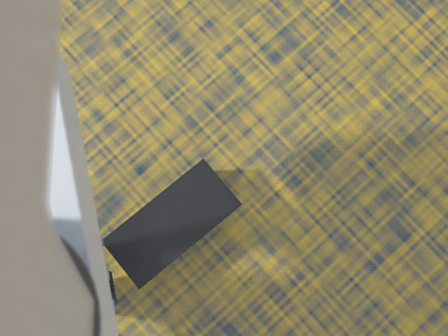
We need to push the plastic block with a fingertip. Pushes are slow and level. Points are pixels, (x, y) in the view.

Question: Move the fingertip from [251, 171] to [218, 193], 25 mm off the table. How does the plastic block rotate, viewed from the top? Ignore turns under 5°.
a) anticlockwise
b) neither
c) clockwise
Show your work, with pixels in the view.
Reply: In the view, it goes mostly left.
The center of mass is at [171, 225].
The push's line passes through the center of mass.
Pushing left, through the center of mass, slides it with almost no turn.
Answer: b
